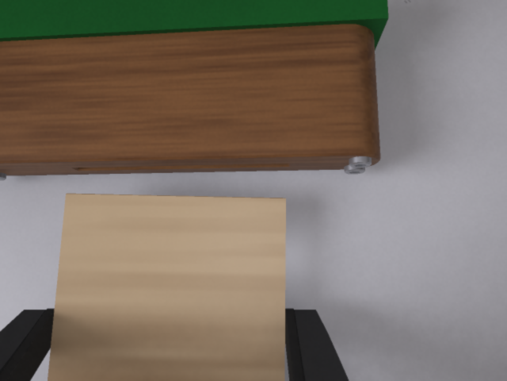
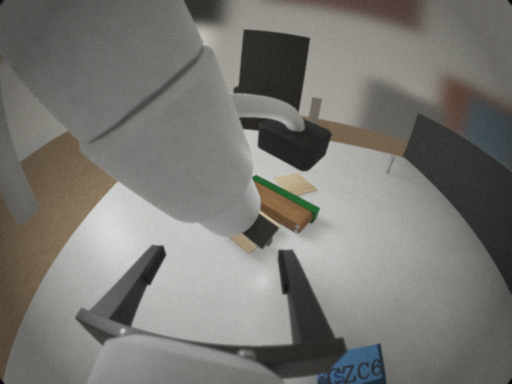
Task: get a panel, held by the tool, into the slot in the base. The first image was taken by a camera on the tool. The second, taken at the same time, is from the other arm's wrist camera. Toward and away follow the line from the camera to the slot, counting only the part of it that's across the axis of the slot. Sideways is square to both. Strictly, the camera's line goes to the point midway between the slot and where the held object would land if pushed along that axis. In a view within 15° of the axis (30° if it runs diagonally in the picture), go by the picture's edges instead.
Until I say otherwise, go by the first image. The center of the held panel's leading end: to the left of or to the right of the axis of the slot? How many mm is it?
Left, 0.5 mm
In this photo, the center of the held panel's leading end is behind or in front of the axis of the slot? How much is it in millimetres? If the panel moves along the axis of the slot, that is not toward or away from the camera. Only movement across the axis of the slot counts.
In front, 1.4 mm
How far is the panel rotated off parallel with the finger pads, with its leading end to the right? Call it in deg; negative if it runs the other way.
1
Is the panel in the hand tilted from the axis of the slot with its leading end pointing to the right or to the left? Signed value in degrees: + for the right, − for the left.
1
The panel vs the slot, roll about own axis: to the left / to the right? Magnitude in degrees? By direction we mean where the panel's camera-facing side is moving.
Right, 5°
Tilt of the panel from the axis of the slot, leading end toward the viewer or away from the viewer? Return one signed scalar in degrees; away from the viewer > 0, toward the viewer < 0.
0
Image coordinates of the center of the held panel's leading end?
(176, 196)
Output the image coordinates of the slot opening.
(179, 167)
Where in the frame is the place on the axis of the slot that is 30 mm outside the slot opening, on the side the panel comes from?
(175, 286)
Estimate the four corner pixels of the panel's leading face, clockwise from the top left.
(67, 193), (284, 197), (284, 198), (70, 194)
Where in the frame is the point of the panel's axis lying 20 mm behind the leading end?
(172, 277)
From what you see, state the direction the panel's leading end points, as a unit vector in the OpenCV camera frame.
[0.02, -0.99, 0.16]
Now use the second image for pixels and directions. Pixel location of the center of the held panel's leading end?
(263, 214)
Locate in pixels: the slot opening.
(267, 212)
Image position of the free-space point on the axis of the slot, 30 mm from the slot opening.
(252, 223)
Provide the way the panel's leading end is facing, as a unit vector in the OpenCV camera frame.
[0.66, -0.39, 0.65]
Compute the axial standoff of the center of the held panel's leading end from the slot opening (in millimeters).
7.8 mm
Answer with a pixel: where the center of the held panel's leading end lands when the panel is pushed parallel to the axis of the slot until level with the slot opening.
(267, 211)
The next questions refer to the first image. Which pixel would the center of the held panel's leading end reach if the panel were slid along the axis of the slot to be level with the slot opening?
(177, 166)
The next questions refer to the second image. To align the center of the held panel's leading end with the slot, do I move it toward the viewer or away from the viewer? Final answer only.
Away
